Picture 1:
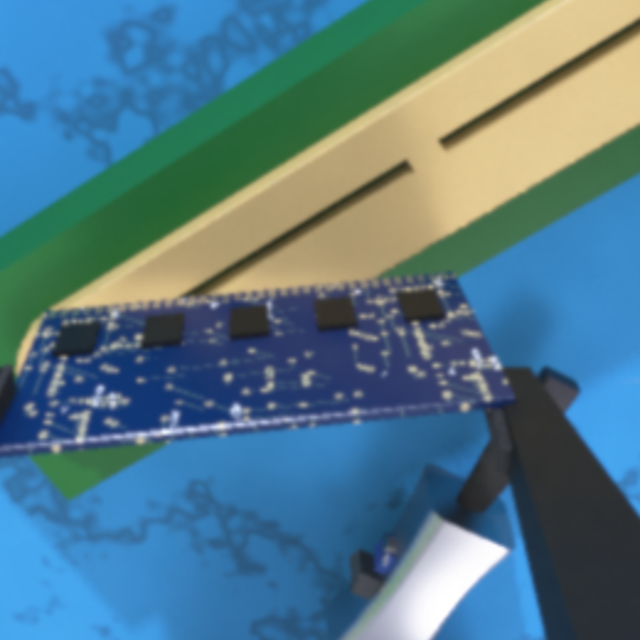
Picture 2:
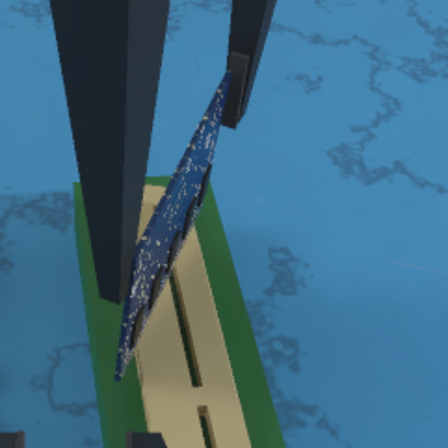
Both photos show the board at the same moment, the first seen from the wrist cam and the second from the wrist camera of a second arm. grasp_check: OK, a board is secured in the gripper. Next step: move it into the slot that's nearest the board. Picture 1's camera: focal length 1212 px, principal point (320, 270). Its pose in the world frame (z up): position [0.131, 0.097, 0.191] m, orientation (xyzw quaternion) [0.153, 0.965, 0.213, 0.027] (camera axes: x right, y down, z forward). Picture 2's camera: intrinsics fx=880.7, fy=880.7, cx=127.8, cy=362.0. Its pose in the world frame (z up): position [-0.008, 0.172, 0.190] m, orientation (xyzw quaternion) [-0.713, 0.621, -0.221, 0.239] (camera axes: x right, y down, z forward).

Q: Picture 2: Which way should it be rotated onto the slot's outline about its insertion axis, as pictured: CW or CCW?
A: CCW
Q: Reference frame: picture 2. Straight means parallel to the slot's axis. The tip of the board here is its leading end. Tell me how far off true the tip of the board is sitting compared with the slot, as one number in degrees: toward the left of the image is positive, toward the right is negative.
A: 4°
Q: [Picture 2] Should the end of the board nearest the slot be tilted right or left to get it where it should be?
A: right
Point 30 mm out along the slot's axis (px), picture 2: (182, 212)
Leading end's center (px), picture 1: (250, 294)
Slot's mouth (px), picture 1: (233, 272)
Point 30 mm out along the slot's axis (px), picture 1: (223, 354)
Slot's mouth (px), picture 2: (175, 288)
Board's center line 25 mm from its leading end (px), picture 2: (172, 229)
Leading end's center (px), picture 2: (161, 286)
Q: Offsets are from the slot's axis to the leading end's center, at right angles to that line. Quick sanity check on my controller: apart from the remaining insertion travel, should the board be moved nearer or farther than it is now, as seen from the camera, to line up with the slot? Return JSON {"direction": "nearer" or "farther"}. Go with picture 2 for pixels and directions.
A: {"direction": "farther"}
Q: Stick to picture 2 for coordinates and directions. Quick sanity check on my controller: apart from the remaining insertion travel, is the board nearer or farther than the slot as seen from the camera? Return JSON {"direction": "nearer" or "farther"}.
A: {"direction": "nearer"}
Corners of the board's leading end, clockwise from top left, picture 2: (196, 207), (201, 208), (121, 378), (115, 376)
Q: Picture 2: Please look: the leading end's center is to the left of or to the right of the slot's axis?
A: Left
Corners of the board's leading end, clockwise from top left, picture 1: (53, 309), (444, 271), (445, 280), (55, 318)
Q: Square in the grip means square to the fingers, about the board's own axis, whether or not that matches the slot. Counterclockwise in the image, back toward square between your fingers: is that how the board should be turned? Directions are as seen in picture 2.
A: No
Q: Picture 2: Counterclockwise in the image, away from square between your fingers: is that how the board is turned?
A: Yes
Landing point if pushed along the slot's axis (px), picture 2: (161, 291)
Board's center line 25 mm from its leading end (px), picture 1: (251, 351)
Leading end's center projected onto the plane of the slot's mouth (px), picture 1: (251, 289)
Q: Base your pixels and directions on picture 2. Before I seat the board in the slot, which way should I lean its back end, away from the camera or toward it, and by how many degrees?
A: Away from the camera, by 5 degrees.
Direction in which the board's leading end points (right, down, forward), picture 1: [-0.06, -0.33, 0.94]
